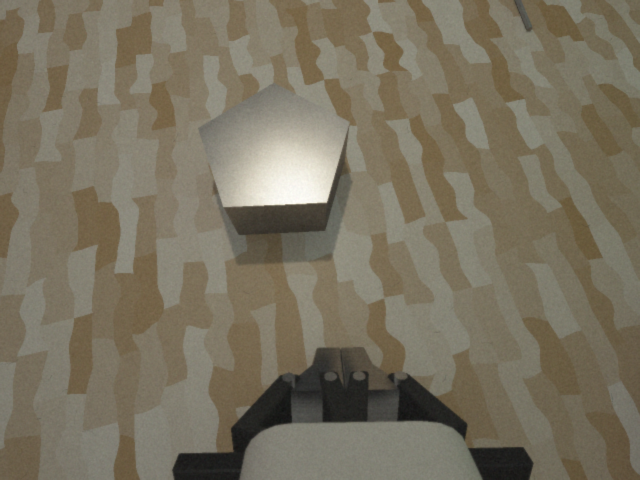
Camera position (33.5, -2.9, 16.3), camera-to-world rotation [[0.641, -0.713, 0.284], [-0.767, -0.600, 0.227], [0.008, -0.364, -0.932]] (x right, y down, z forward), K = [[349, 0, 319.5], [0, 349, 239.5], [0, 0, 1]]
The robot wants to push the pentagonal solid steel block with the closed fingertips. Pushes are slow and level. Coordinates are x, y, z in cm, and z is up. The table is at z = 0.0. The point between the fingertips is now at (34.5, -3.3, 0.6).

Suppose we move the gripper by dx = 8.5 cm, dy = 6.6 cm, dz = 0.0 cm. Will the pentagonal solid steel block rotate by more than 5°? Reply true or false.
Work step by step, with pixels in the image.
The push goes from (340, 363) to (342, 151).
In the image, it goes mostly up.
The center of mass is at (278, 165). Projected to the push's height, it's at (280, 175).
The push's line passes right of the center of mass.
Pushing up, right of the center of mass, turns it counterclockwise.
Answer: true
